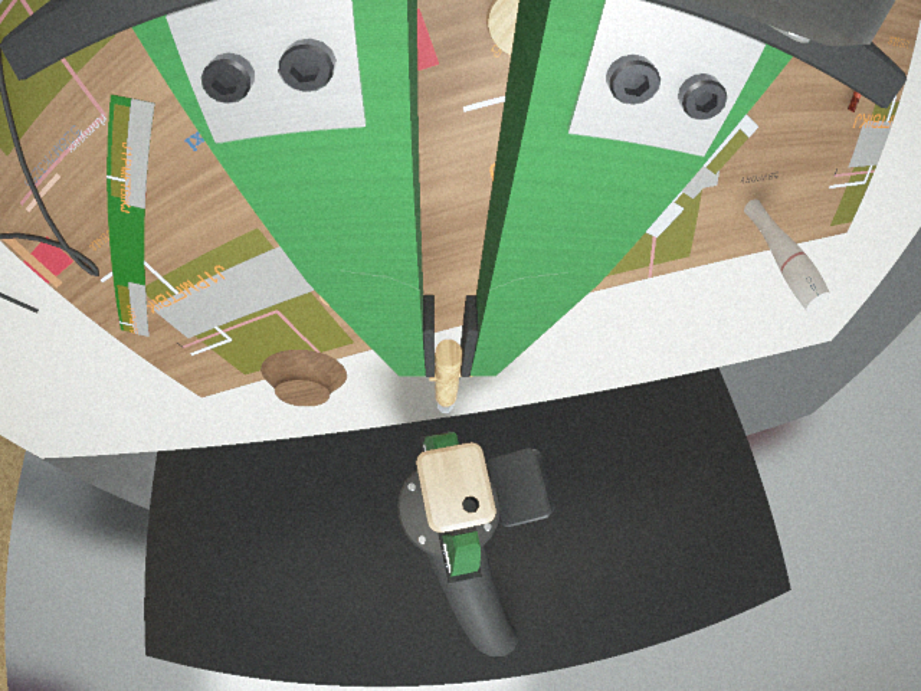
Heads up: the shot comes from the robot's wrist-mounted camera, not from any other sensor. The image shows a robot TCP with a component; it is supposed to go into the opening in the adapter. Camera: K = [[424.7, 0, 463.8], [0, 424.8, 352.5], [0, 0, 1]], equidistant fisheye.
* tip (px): [445, 405]
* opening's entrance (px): [470, 504]
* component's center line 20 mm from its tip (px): [446, 388]
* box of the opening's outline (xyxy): [461, 495, 479, 513]
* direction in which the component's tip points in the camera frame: [-0.06, 0.38, 0.92]
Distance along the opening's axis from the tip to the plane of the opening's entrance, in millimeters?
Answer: Can't tell exactly when looking along the axis: roughly 0 to 3 mm. A look from the side would settle it.
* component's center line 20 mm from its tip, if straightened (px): [446, 386]
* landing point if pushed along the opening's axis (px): [445, 405]
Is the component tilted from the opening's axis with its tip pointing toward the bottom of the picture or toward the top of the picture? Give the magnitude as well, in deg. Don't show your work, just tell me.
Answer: 2° up
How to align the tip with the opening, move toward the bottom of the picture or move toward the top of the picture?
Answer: down
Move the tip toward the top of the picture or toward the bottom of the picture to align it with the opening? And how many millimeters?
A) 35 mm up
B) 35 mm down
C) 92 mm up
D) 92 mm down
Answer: B
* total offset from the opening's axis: 36 mm
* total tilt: 2°
